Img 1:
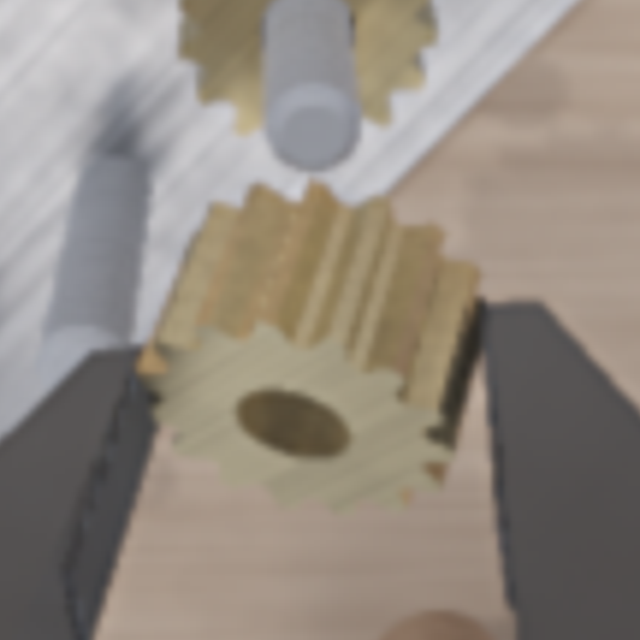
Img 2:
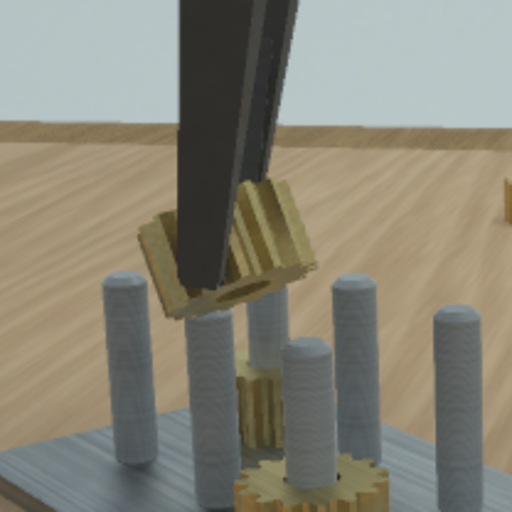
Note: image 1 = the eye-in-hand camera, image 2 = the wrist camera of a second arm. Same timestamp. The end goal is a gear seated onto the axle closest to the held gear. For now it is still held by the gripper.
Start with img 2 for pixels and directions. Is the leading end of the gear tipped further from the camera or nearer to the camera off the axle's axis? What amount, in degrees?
Nearer, 24°

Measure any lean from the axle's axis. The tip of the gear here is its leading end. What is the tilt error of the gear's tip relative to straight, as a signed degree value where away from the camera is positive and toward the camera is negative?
-24°

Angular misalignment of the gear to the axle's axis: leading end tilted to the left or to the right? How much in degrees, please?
Right, 17°

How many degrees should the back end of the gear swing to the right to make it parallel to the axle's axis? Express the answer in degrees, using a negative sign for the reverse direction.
17

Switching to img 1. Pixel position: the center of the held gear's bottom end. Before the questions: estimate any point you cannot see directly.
[339, 282]

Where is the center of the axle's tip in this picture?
[313, 135]

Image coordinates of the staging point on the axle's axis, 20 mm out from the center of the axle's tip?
[320, 258]

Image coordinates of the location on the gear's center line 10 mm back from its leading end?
[304, 389]

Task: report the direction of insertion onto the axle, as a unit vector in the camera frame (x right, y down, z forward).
[-0.08, -0.39, 0.92]

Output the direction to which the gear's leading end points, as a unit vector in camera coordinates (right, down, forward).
[0.22, -0.70, 0.68]

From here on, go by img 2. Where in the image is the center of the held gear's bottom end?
[243, 291]

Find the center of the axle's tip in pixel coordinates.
[306, 341]

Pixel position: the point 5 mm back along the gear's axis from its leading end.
[231, 260]

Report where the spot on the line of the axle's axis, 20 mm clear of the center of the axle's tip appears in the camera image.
[300, 210]

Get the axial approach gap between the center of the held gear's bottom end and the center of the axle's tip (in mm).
8.0 mm

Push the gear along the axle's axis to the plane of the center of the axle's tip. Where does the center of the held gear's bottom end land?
[246, 343]

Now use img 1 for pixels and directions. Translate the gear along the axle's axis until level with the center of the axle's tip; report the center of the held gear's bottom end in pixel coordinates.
[335, 233]

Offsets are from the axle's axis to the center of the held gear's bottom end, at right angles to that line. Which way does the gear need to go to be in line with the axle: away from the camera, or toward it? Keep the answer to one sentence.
It needs to go toward the camera.

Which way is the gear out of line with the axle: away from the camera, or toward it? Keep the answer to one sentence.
It is out of line away from the camera.
